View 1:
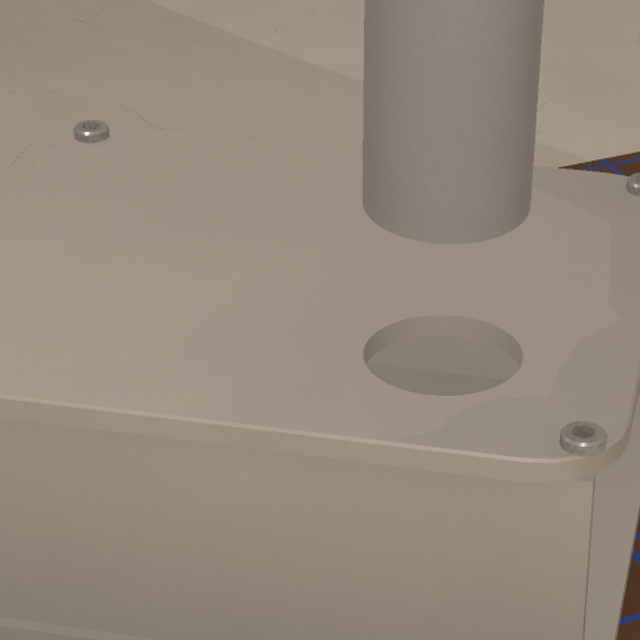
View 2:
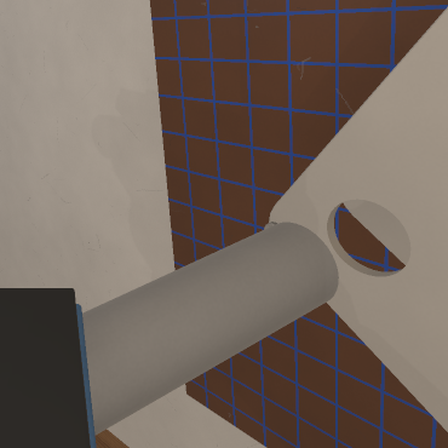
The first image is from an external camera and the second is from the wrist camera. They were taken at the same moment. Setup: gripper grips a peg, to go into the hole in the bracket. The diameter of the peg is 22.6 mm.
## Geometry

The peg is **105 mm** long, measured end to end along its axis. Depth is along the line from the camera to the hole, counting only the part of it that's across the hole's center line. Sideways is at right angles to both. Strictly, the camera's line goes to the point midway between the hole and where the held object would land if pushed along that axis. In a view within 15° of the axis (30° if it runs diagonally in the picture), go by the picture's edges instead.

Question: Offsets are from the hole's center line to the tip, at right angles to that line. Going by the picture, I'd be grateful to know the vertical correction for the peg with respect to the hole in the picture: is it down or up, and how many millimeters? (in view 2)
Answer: Down, 3.8 mm
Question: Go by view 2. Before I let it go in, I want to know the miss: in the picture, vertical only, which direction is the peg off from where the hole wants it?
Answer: Up
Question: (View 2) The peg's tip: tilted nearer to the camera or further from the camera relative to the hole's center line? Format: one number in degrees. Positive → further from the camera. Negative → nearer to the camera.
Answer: -1.9
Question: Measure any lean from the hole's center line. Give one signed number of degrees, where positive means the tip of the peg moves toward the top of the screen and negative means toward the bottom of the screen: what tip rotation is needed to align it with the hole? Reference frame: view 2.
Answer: 3.3
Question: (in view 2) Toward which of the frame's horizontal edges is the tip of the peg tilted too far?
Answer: Toward the bottom edge
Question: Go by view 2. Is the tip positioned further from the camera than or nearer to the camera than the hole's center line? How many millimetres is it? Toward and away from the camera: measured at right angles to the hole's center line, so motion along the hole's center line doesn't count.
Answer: Further, 1.2 mm
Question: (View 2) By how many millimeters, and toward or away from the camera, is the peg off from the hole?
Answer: 1.2 mm away from the camera.
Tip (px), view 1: (446, 201)
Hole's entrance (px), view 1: (443, 354)
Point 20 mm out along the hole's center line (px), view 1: (445, 228)
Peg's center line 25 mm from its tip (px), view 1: (453, 29)
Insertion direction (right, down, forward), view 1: [-0.01, 0.86, 0.50]
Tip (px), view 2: (298, 263)
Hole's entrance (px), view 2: (366, 238)
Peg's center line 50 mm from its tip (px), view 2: (150, 339)
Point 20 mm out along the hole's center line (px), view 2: (324, 265)
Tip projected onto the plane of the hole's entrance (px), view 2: (353, 228)
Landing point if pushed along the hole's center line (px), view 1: (442, 368)
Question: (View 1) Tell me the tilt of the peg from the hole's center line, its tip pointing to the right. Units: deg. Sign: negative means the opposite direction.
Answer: -0.8
